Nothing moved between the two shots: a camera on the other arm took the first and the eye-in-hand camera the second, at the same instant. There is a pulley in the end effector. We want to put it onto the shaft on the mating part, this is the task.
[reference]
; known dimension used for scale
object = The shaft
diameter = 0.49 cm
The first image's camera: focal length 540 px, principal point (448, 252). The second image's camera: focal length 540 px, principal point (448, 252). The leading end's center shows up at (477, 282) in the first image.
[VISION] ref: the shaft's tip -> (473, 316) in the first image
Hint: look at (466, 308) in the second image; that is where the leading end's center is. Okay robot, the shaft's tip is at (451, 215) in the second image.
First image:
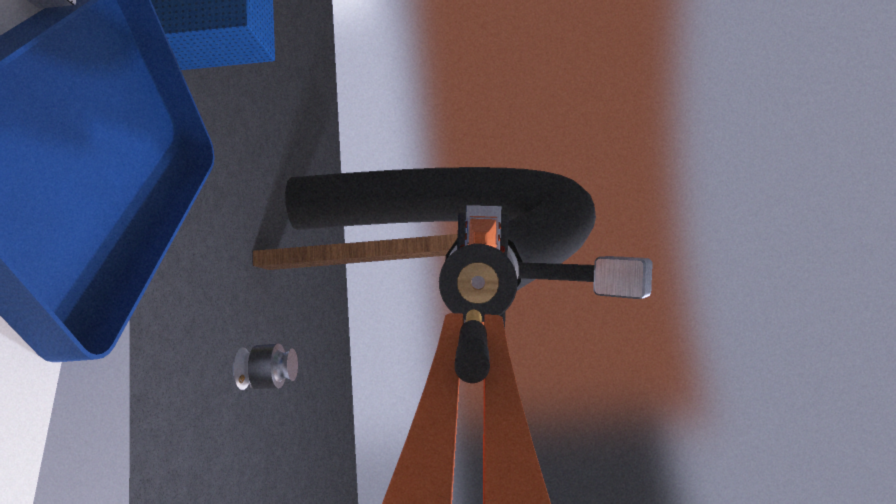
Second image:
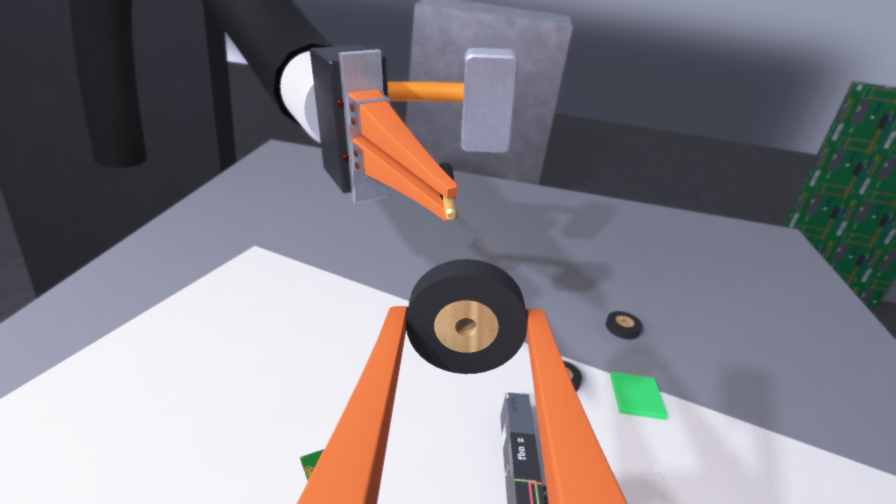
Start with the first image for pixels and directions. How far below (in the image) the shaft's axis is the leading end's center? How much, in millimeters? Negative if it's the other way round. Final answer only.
-0.5
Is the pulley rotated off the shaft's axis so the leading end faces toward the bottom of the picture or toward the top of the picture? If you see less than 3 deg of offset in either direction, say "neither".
Up
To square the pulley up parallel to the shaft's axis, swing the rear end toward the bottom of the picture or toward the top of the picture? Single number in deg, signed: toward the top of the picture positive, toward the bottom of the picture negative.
+5.6
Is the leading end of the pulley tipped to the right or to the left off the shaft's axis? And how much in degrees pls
1.0 deg left
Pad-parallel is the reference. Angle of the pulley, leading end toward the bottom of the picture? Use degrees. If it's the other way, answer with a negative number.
0.0
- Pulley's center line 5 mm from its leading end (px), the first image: (478, 282)
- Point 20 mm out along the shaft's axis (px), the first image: (474, 304)
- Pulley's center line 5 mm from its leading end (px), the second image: (466, 317)
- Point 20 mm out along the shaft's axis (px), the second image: (454, 237)
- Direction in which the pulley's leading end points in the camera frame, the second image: [0.04, -0.47, 0.88]
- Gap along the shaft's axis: 69.0 mm
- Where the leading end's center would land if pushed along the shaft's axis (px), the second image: (452, 212)
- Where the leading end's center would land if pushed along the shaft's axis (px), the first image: (478, 314)
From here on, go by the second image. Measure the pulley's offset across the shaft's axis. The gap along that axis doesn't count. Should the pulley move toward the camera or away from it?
away
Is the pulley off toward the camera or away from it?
toward
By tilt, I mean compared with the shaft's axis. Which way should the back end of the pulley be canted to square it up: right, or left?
It should be canted right.
